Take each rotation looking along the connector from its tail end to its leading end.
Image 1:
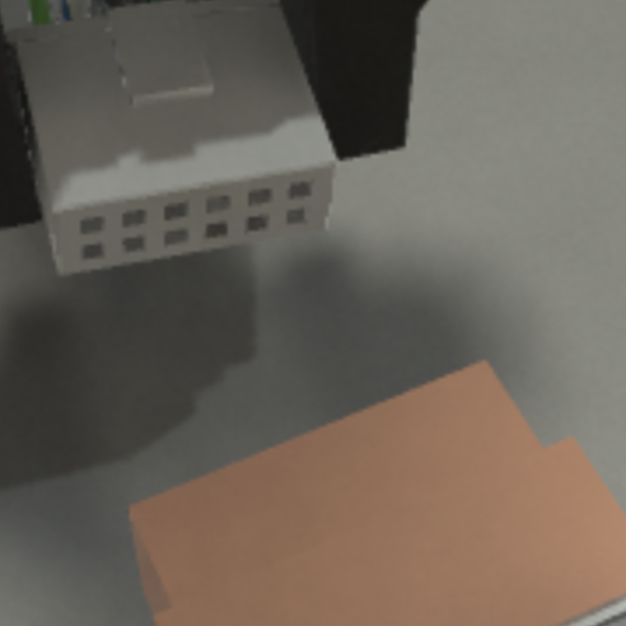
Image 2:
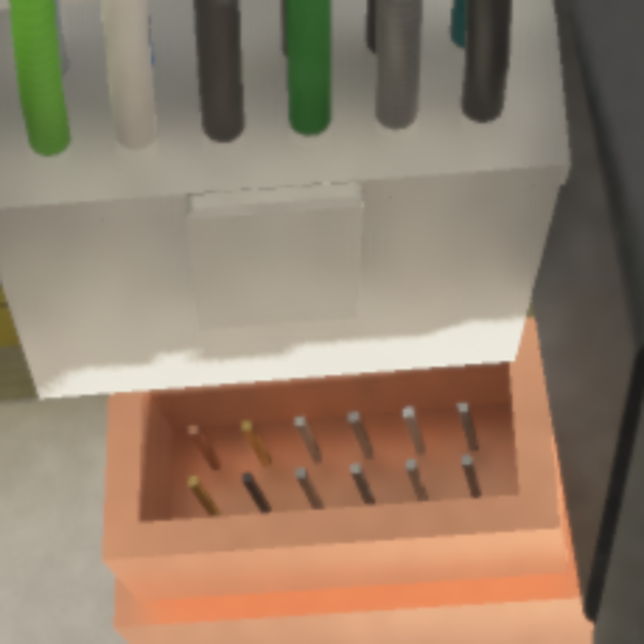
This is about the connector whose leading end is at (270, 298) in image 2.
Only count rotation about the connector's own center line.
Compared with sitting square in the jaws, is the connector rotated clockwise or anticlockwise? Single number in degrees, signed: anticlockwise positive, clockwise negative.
4
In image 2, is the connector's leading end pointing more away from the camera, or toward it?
Away
